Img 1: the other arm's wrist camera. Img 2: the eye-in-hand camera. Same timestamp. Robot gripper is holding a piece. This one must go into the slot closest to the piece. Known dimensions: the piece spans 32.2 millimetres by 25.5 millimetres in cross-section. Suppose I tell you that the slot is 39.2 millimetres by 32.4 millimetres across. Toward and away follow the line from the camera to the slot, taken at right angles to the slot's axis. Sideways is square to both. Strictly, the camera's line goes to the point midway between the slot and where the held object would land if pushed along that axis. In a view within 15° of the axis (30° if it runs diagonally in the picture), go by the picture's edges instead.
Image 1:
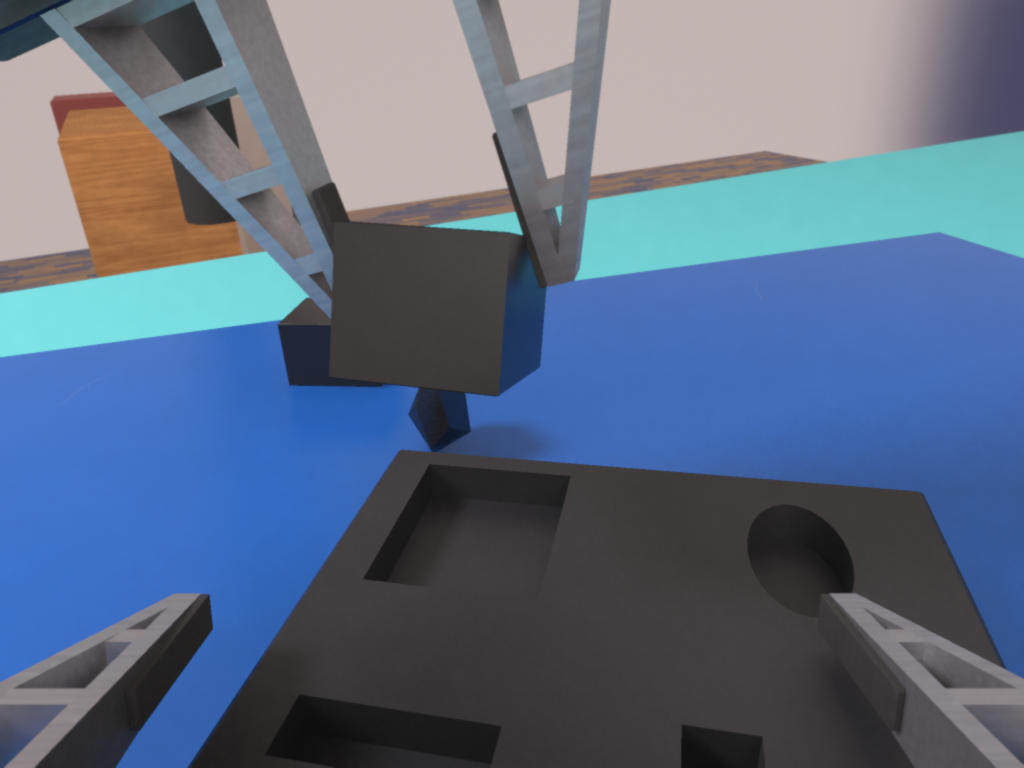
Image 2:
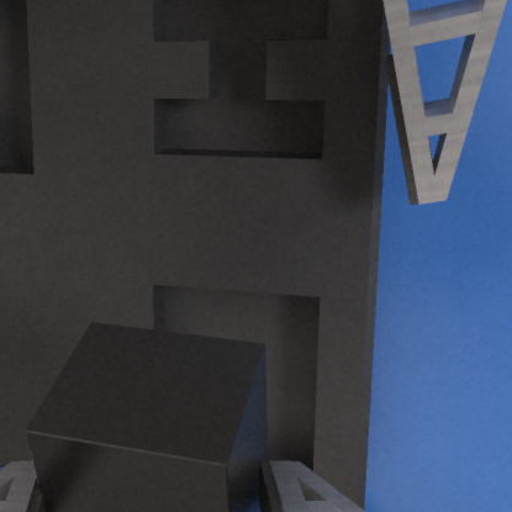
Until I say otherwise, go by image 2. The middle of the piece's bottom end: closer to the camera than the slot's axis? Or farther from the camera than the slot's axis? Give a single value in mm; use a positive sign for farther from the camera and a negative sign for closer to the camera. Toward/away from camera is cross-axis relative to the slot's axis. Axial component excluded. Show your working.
Image 2: leading end at [183, 416], slot at [232, 385]
Image 1: leading end at [445, 372], slot at [476, 522]
Let g be the gap along the axis, d the offset away from image 2's camera, and s the offset to the right in image 2
s ≈ -5.1 mm
In image 2 it looks 7.4 mm out along the axis: 0.44 g + 0.9 d + 0.03 s = 7.4
In image 1 it looks 24.5 mm out along the axis: 0.8 g + 0.45 d + 0.39 s = 24.5
Solving: g = 39.2 mm, d = -10.8 mm
Final answer: -10.8
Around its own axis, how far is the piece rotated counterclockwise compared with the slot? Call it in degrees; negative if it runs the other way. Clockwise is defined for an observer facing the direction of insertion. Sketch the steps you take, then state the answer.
Across its leading end, its midline runs from [105, 404] to [267, 429]
Matched to the slot, that would run from [105, 405] to [267, 429]
So it's rolled about 0°
Final answer: 0
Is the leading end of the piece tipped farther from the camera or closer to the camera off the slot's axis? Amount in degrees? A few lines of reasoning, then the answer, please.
Leading end at [183, 416]
10 mm back along its center line: [164, 466]
If it were straight, that would be at [166, 448]
The difference has a component of 18.6 px farther from the camera
At about 6.24 px/mm, that's 18.6 / 6.24 = 3.0 mm
Its tail end leans asin(3.0 / 10) = 17° that way, so its leading end points closer to the camera
Final answer: Closer, 17 degrees
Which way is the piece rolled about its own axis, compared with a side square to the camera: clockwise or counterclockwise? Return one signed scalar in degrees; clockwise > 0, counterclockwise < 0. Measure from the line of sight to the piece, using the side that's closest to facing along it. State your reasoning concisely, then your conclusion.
Across its leading end, its midline runs from [105, 404] to [267, 429]
Square to the camera, that would run from [106, 384] to [263, 450]
So it's rolled about 20° counterclockwise
Final answer: -20
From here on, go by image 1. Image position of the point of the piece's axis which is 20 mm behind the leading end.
[453, 248]
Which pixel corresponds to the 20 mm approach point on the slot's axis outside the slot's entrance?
[469, 436]
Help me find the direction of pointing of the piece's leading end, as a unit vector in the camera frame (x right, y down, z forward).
[-0.07, 0.98, 0.16]
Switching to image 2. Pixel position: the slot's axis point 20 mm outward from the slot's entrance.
[212, 431]
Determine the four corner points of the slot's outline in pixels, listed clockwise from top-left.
[153, 284], [320, 297], [312, 486], [154, 464]
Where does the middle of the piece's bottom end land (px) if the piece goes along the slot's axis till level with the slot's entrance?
[231, 329]
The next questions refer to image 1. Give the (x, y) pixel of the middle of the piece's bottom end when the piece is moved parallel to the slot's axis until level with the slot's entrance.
[462, 561]
